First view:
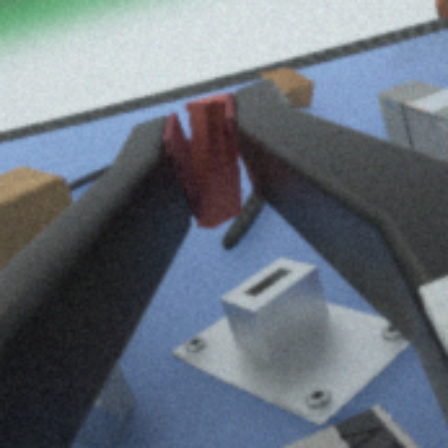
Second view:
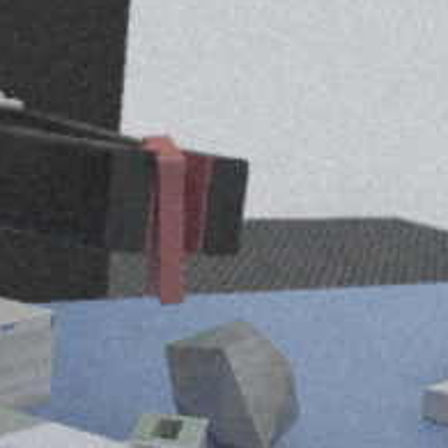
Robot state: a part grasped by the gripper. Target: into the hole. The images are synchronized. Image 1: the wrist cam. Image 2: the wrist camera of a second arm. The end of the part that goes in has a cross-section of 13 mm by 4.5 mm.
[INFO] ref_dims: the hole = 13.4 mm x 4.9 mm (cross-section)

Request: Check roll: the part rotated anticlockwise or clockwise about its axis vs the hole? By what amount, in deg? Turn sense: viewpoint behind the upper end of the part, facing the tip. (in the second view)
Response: Anticlockwise, 20°
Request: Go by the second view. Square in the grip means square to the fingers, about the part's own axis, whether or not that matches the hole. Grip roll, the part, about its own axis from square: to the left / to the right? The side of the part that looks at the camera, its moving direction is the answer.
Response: Left
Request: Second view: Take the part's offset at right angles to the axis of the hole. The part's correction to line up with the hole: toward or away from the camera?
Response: Toward
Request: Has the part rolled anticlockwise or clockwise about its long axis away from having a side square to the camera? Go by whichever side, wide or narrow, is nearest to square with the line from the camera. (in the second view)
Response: Anticlockwise
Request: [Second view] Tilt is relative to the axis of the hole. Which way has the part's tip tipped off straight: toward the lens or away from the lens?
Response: Away from the lens, by 13°.
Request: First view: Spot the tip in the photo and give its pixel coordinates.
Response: (220, 220)
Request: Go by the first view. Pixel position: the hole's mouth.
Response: (268, 281)
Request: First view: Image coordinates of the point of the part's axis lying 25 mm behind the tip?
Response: (213, 114)
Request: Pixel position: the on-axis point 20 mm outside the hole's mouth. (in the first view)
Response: (247, 214)
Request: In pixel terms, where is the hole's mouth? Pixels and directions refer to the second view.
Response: (167, 429)
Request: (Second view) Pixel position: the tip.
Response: (165, 291)
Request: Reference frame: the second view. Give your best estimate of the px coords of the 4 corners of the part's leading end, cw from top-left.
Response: (147, 279), (169, 277), (183, 304), (160, 306)
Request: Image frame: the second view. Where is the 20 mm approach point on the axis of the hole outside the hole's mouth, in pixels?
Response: (177, 327)
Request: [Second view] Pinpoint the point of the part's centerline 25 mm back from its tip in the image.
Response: (164, 166)
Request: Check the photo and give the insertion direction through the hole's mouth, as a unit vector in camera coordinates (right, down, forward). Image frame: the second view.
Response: [-0.10, 0.94, 0.34]
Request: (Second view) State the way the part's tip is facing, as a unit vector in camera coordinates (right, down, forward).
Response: [0.00, 0.84, 0.54]
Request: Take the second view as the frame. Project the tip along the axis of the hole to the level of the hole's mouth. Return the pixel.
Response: (154, 411)
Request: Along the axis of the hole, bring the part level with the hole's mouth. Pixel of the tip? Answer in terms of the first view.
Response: (248, 306)
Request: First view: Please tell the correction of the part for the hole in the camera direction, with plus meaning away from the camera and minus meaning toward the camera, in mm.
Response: +9 mm
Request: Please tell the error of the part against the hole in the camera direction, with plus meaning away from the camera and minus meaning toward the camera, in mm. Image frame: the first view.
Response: -9 mm
